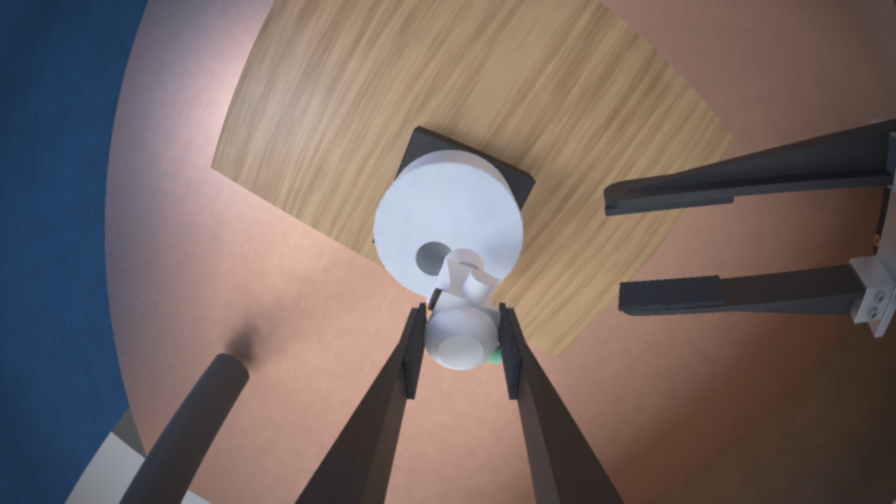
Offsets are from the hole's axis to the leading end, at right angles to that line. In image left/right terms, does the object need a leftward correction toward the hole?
Yes

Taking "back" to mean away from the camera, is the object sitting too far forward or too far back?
too far forward
